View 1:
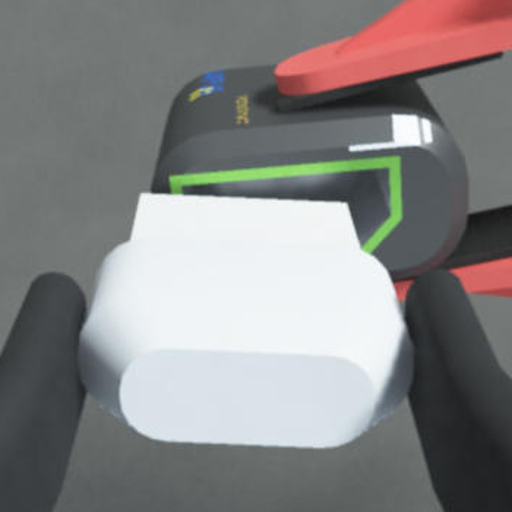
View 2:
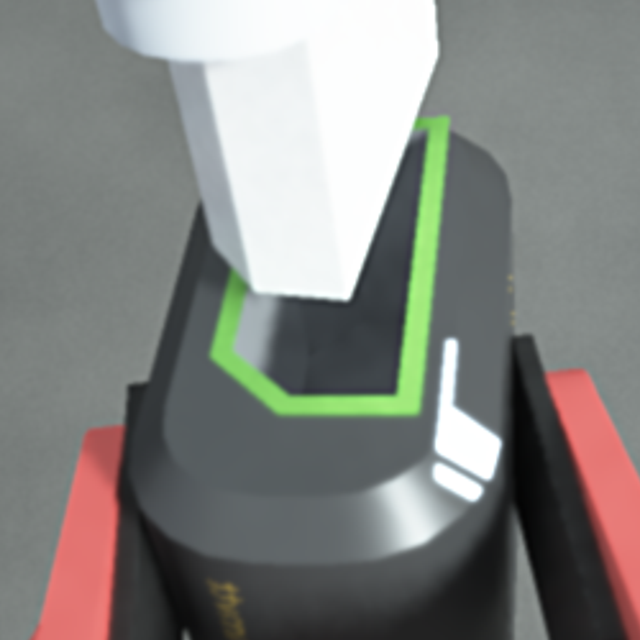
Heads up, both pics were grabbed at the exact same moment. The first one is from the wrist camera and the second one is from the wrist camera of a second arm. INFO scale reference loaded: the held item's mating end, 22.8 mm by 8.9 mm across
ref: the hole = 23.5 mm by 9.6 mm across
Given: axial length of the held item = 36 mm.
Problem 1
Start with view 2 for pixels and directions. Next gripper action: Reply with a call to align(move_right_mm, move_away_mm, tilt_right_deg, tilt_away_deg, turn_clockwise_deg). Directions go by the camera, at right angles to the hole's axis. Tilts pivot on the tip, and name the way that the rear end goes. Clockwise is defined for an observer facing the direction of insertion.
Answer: align(-0.2, -5.5, 0, 1, -8)
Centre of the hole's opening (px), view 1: (287, 216)
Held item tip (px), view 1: (241, 235)
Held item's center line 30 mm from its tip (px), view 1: (246, 362)
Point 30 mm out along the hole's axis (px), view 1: (301, 336)
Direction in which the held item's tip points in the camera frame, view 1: [0.00, -0.40, 0.92]
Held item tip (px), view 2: (324, 165)
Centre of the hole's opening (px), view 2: (334, 252)
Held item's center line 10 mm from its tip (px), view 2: (301, 17)
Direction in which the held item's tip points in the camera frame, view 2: [0.15, 0.63, 0.76]
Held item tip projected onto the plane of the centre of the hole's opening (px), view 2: (328, 195)
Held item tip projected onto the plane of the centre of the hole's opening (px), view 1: (241, 227)

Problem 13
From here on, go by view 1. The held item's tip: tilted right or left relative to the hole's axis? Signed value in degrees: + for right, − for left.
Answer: -1
